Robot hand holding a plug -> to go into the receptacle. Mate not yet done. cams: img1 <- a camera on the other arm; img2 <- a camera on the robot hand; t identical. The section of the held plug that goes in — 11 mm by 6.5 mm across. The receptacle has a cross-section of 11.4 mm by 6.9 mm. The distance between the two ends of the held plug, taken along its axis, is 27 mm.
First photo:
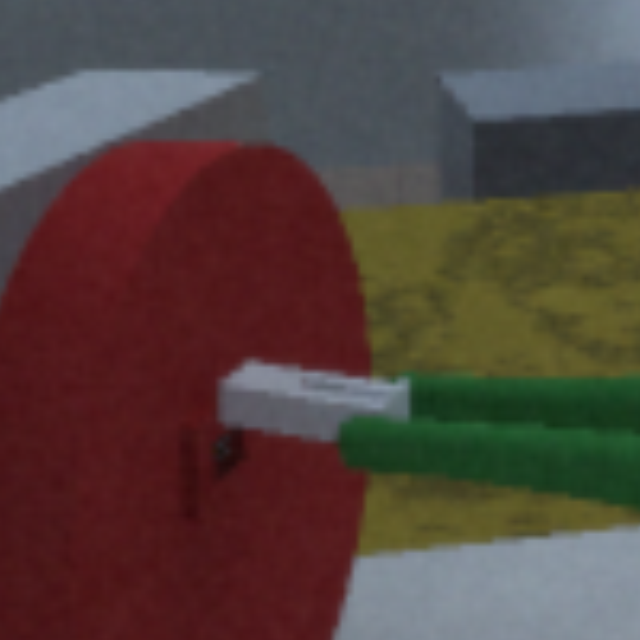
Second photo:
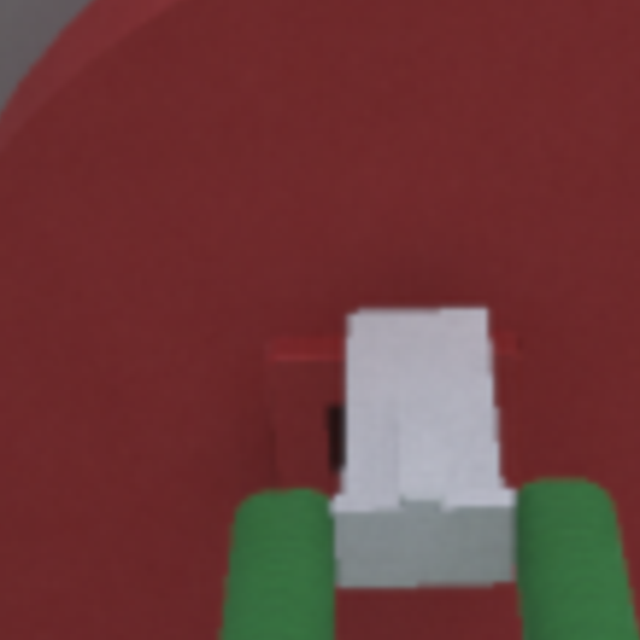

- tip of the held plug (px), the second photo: (418, 342)
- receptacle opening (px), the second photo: (396, 438)
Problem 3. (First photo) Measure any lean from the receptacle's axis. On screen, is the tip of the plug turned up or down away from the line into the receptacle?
up
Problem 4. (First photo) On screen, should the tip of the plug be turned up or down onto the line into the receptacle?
down
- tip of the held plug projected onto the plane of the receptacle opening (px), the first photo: (231, 391)
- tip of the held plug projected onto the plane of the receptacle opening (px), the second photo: (418, 340)
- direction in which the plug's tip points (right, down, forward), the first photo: [-0.88, -0.15, 0.46]
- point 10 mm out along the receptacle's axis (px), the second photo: (397, 504)
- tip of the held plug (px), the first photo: (233, 391)
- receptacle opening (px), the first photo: (229, 451)
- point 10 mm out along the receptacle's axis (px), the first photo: (286, 458)
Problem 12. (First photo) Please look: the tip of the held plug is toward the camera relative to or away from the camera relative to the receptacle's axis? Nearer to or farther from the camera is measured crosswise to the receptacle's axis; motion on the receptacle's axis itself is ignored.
toward
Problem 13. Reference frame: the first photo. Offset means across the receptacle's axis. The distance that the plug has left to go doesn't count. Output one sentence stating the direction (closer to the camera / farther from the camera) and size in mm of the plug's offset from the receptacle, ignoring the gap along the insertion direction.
The plug is 2 mm closer to the camera.
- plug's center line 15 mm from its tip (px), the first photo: (320, 405)
